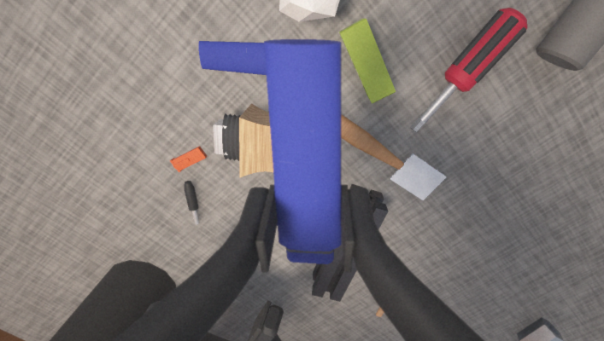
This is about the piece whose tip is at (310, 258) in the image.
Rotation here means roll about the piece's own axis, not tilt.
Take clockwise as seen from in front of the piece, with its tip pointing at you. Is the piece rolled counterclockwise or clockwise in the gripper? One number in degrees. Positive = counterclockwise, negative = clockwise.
3
